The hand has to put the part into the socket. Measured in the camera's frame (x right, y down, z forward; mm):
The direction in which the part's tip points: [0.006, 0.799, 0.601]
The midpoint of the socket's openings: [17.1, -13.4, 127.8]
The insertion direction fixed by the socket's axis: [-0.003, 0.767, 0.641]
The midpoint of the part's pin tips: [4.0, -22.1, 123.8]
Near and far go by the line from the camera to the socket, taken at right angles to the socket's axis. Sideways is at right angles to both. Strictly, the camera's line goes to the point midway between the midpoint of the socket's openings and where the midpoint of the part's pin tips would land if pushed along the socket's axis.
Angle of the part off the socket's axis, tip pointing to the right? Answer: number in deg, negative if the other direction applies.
1

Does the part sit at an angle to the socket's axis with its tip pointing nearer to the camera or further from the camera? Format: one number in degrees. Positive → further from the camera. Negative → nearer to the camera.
-3

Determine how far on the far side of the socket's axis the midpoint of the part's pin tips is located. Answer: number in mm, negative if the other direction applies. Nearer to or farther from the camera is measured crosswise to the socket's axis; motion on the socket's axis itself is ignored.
1

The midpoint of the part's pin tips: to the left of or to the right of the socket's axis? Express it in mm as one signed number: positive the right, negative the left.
-13
